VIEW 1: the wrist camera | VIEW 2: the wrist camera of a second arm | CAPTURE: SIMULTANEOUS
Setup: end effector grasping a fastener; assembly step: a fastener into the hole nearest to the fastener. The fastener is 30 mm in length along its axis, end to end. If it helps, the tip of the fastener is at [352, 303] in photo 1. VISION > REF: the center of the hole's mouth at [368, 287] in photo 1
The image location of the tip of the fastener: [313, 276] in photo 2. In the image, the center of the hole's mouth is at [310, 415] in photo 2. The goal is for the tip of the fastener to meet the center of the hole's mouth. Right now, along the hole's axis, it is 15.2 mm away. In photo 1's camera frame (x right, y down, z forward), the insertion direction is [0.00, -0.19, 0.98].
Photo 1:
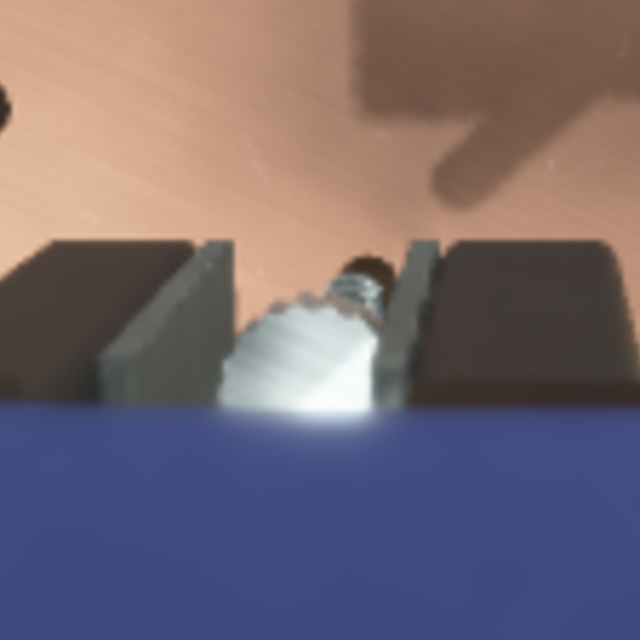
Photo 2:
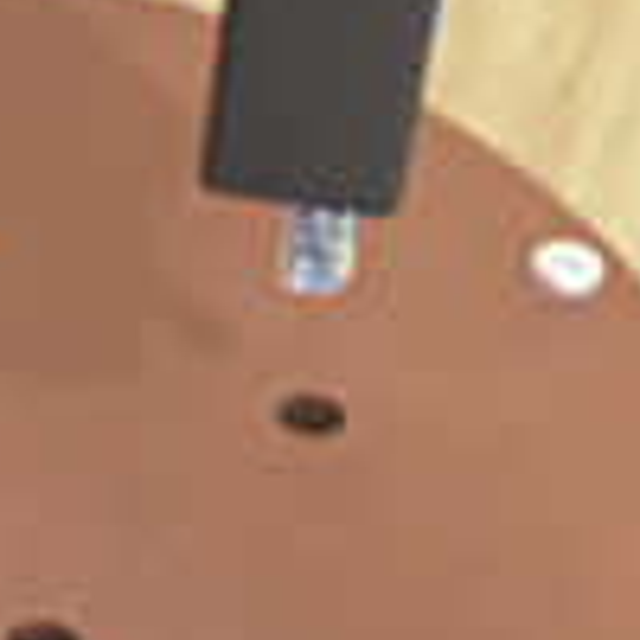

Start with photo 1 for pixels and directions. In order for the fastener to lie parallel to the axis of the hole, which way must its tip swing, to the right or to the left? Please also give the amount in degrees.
0°

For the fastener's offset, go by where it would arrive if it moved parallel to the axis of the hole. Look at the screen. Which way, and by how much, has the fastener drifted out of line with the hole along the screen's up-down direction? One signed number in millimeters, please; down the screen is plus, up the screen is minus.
-2.0 mm

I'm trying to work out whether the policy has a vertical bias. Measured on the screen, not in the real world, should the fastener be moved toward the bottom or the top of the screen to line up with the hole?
Bottom
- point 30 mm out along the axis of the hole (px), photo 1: [335, 368]
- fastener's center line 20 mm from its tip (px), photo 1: [327, 361]
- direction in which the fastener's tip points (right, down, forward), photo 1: [0.00, -0.19, 0.98]
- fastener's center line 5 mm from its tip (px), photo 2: [321, 230]
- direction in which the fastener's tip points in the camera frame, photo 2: [-0.03, 0.72, 0.69]
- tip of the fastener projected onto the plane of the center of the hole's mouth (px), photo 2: [288, 412]
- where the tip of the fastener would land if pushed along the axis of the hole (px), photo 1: [367, 267]
